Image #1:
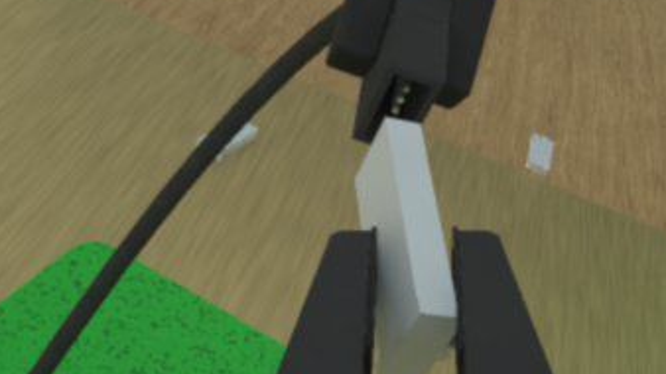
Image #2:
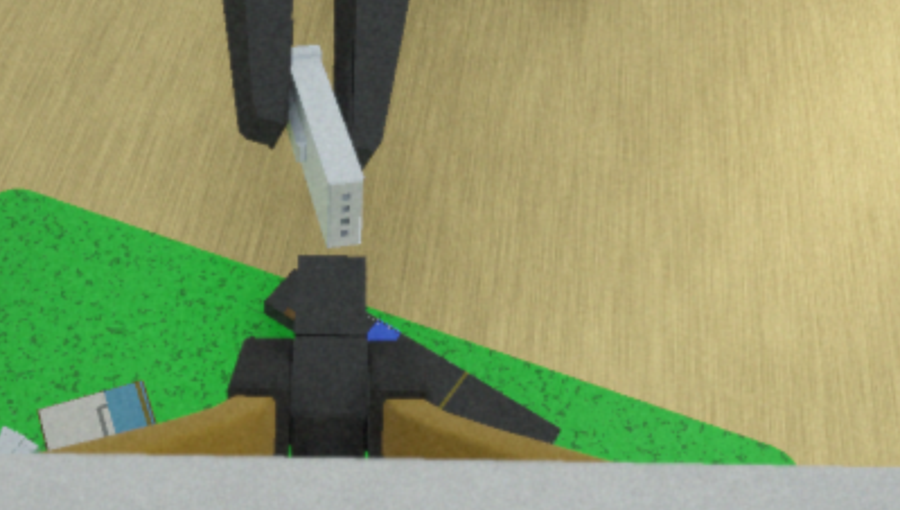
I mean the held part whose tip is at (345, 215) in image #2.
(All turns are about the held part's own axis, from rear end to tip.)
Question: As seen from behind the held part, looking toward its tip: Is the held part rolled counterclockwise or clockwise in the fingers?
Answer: clockwise

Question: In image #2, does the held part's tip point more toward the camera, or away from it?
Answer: toward

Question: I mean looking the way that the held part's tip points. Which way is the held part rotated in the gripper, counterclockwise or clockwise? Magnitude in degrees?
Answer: clockwise, 21.8°

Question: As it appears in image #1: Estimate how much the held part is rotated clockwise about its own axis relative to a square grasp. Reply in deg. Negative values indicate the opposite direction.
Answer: 21.8
